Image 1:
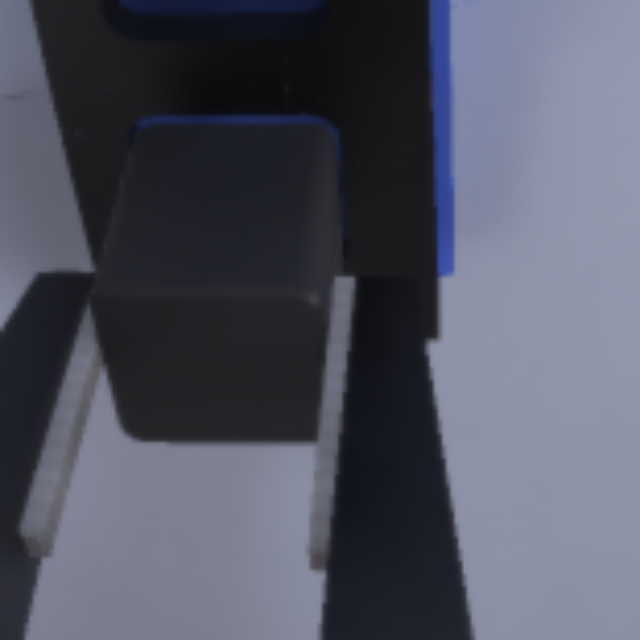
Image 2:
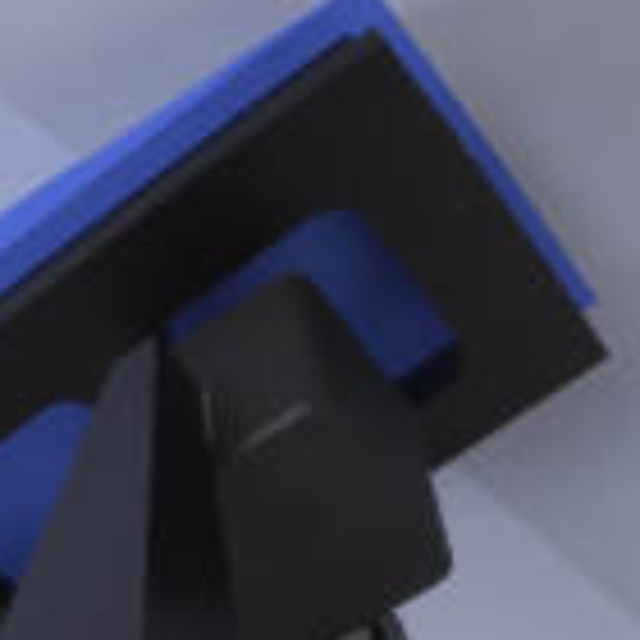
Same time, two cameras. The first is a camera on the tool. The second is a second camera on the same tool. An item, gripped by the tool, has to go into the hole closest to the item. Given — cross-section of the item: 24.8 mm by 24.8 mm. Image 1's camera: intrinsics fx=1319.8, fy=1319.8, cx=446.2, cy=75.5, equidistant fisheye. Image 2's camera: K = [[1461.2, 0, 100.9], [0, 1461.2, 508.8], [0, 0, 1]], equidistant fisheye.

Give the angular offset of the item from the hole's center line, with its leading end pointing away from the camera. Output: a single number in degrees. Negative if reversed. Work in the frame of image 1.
1
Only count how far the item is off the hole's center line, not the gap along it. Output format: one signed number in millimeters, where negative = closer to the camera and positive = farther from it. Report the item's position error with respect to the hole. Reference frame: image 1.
-6
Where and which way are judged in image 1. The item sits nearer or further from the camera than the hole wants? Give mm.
Nearer, 6 mm.
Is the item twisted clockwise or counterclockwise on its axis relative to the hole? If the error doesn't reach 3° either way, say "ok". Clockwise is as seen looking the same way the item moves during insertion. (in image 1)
ok
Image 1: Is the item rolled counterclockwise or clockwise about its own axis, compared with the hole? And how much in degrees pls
Clockwise, 1°
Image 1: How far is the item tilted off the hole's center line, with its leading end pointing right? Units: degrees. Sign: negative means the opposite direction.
-1
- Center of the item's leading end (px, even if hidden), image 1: [241, 200]
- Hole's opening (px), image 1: [240, 198]
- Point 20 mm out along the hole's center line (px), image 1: [221, 305]
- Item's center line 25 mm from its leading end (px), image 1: [219, 343]
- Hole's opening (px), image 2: [317, 350]
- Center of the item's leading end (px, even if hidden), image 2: [271, 400]
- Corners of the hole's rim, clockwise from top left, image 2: [149, 334], [345, 194], [478, 367], [291, 491]
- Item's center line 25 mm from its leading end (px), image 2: [285, 525]
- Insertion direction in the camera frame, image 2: [0.02, -0.55, 0.83]
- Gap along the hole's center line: 8 mm
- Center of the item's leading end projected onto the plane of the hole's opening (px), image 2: [266, 368]
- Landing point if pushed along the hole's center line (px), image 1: [248, 162]
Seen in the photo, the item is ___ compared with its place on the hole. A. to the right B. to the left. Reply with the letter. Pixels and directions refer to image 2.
B
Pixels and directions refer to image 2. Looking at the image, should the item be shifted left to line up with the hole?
No
